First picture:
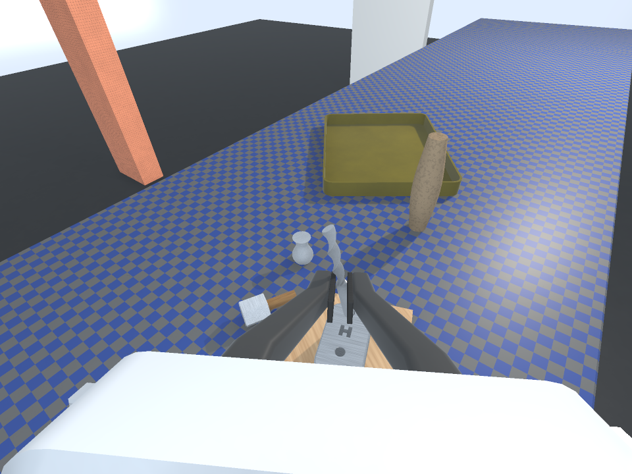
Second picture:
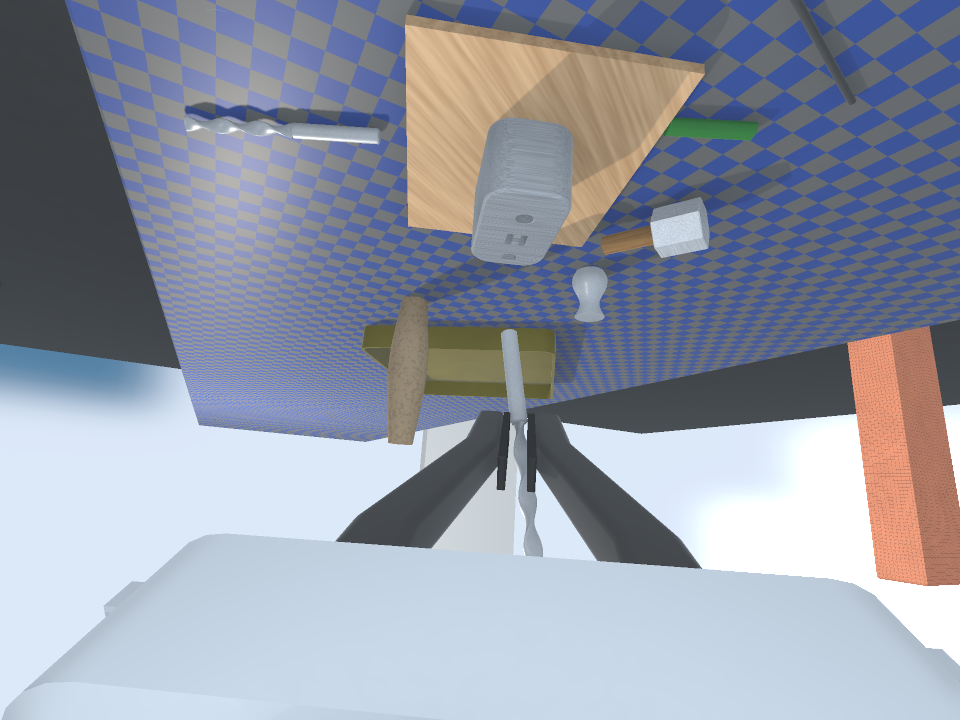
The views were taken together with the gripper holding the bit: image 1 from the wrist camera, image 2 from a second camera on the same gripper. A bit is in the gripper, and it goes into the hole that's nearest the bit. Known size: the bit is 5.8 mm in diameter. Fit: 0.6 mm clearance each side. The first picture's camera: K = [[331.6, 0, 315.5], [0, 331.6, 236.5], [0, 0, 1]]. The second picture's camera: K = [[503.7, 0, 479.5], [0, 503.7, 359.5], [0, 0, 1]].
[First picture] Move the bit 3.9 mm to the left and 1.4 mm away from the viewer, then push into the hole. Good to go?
Not yet. Tilt the bit's tail end 8° to the right and 10° away from the viewer, pivoting on its leading end. Then make that move, and slide it straight in.
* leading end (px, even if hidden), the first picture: (348, 313)
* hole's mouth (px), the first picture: (340, 351)
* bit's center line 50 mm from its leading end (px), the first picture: (336, 265)
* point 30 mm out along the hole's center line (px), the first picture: (341, 326)
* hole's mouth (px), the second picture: (524, 219)
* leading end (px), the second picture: (508, 332)
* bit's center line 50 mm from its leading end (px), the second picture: (524, 470)
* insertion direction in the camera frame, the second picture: [0.06, -0.97, 0.25]
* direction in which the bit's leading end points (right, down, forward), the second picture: [-0.08, -0.91, 0.41]
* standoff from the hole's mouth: 46.0 mm
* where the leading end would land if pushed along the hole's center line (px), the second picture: (514, 217)
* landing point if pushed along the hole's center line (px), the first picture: (345, 354)

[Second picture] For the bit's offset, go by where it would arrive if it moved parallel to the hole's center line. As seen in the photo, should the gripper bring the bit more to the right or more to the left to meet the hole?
It should bring it more to the right.

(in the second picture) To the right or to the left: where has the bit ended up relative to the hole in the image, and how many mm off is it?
To the left, 3.9 mm

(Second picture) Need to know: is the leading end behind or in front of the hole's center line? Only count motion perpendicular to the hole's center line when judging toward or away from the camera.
in front

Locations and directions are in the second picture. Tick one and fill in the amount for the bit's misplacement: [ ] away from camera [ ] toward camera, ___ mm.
Toward camera, 1.4 mm
